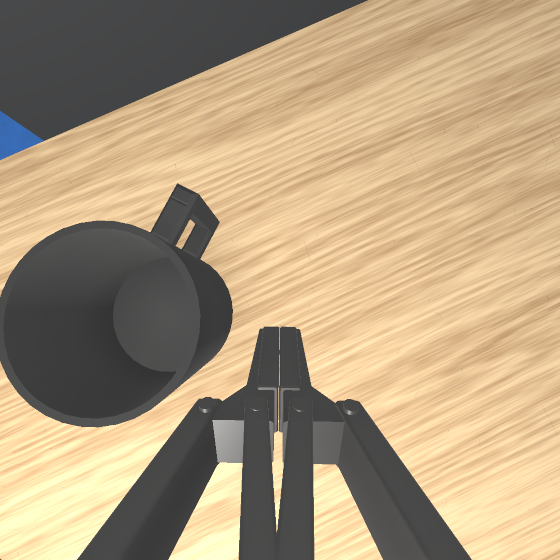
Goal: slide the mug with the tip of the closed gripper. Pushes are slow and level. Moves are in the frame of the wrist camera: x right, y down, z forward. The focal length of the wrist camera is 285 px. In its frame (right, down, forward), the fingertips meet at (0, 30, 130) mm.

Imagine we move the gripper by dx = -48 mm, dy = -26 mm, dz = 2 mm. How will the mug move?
It slides, and turns counterclockwise by about 5° (seen from above).
